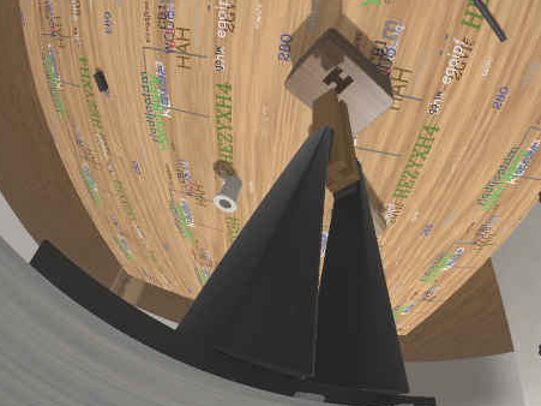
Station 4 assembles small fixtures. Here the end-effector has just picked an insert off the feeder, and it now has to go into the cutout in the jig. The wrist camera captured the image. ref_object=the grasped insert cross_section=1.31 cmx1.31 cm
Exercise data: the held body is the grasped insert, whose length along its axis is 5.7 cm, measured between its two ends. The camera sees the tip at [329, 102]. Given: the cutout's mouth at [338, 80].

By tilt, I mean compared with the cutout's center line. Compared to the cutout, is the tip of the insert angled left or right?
Left.
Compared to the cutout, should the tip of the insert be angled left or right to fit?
Right.
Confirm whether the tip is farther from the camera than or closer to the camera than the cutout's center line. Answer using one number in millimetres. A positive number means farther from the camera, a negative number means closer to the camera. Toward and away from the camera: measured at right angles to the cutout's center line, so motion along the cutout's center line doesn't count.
2.3
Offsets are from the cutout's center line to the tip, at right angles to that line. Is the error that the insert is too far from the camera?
Yes
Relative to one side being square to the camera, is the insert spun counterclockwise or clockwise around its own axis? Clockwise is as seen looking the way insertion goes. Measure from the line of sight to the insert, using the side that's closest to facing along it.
Counterclockwise
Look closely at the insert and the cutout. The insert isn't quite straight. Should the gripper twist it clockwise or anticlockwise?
anticlockwise
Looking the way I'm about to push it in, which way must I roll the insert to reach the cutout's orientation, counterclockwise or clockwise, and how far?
Counterclockwise, 11°.
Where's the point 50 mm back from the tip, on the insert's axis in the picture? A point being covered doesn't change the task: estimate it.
[335, 166]
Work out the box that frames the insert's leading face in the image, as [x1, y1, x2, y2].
[314, 90, 344, 113]
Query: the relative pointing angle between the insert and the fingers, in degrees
8°
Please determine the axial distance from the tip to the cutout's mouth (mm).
23.8 mm
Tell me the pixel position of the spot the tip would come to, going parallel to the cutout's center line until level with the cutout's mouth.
[333, 83]
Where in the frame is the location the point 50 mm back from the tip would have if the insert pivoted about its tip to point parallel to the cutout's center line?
[317, 164]
